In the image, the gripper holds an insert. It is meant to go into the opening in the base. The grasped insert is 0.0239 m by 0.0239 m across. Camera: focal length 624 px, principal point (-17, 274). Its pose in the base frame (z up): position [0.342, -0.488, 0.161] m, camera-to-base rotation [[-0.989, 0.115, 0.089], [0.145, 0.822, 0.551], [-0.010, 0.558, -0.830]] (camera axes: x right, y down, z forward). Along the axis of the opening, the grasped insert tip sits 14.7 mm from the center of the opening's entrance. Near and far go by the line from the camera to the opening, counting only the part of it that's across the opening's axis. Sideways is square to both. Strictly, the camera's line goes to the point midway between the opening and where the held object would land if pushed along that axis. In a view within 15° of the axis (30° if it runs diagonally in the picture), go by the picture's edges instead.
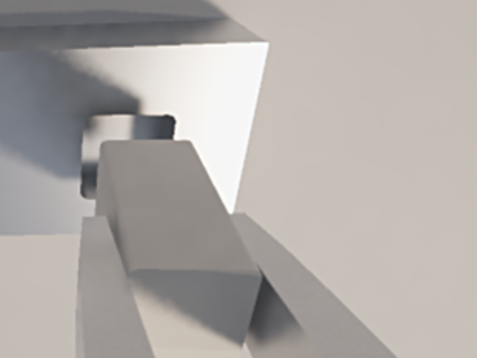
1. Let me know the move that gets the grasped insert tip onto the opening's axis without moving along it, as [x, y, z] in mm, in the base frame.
[1.4, -0.5, 0.0]

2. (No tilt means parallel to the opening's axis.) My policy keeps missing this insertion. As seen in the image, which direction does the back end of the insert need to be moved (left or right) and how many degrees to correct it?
Right, 3 degrees

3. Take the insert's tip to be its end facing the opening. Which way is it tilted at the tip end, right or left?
right

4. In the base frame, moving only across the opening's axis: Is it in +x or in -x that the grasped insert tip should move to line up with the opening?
+x

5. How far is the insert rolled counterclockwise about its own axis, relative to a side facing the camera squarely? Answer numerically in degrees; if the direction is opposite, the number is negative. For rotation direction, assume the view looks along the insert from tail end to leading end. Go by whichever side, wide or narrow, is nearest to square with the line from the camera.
-21

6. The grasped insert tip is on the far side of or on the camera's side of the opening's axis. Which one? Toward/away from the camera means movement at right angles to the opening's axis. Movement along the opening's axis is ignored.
far side

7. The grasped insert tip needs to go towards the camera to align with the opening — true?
yes
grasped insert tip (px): (142, 181)
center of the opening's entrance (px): (126, 158)
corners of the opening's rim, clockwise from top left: (84, 116), (178, 113), (166, 197), (79, 199)
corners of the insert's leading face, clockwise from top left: (100, 140), (194, 139), (180, 220), (94, 220)
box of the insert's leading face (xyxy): [94, 139, 194, 220]
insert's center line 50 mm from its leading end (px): (177, 294)
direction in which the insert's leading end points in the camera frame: [0.06, -0.58, 0.81]
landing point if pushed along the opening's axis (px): (131, 159)
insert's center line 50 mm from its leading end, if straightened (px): (192, 289)
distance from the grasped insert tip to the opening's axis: 1.5 mm
